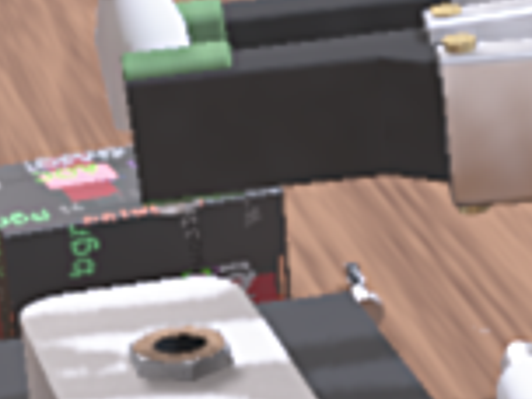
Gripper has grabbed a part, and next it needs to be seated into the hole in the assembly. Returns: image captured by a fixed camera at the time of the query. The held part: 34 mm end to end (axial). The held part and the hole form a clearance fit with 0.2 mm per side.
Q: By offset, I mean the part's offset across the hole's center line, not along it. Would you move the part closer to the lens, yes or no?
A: Yes
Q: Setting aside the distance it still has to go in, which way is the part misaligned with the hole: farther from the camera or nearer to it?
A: Farther
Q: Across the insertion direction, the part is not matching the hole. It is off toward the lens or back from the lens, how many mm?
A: Back from the lens, 2.5 mm.
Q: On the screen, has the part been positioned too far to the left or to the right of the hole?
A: It has been positioned too far to the right.
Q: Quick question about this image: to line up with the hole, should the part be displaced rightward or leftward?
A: It should be displaced leftward.
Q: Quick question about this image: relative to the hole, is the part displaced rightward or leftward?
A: It's displaced rightward.
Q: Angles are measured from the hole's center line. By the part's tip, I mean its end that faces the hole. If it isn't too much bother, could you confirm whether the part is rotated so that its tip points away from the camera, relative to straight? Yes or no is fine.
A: No
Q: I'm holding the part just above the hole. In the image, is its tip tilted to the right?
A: Yes
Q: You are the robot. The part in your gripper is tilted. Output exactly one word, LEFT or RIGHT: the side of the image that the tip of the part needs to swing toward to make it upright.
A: LEFT
